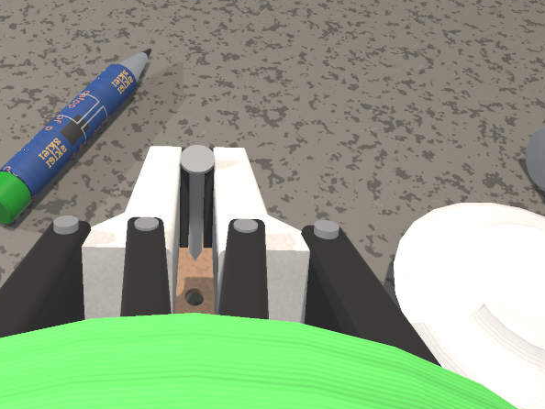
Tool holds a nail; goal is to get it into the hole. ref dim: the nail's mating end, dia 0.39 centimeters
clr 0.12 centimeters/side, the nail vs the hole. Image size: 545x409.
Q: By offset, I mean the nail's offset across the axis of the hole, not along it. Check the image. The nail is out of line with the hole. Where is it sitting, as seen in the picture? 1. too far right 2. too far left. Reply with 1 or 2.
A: 2

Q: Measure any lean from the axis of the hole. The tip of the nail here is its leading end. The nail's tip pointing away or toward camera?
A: away

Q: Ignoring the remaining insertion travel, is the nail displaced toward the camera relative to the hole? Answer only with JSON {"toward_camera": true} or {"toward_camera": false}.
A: {"toward_camera": false}
